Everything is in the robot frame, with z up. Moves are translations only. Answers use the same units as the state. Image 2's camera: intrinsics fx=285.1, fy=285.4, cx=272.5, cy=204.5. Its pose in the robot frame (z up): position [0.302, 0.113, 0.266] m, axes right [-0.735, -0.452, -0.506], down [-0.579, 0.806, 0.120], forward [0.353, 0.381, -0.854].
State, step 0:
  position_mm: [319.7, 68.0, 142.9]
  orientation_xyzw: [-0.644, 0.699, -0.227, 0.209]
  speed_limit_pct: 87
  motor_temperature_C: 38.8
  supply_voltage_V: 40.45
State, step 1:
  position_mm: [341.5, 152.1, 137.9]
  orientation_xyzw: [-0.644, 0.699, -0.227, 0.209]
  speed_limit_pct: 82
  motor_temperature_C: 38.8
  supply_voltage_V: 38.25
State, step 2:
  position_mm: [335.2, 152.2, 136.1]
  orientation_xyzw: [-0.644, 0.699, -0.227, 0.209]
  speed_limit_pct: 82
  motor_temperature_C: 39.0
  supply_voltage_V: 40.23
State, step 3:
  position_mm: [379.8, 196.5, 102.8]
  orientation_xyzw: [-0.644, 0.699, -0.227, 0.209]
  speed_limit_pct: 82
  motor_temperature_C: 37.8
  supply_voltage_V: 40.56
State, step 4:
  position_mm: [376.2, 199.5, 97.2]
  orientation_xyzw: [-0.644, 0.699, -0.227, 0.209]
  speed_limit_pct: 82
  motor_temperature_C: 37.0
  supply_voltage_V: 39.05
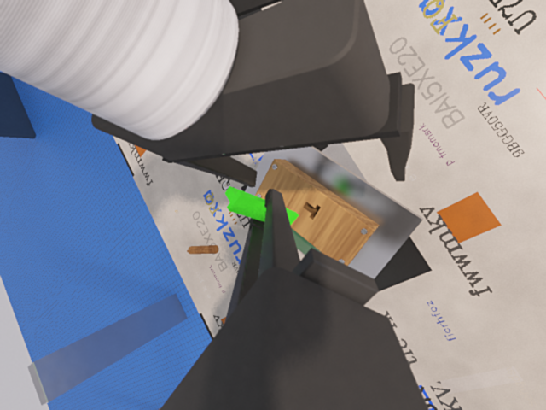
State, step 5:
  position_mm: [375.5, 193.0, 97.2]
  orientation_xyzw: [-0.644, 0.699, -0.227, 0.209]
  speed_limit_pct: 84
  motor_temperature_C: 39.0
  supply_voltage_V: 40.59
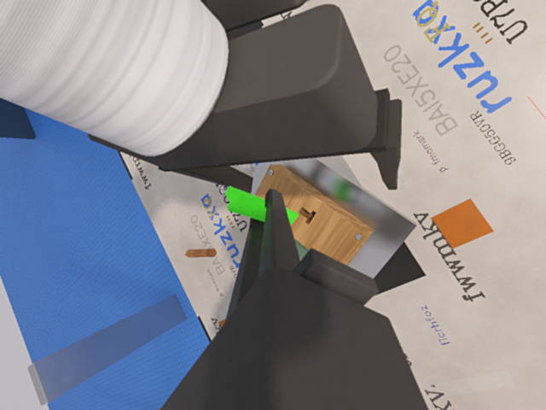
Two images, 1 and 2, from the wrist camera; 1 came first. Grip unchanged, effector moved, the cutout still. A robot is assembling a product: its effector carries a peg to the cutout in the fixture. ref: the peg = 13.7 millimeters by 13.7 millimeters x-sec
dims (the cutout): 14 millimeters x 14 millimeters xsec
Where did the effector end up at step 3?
[379.8, 196.5, 102.8]
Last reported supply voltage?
40.59 V
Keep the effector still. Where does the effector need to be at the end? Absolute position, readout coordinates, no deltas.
[375.5, 193.0, 97.2]
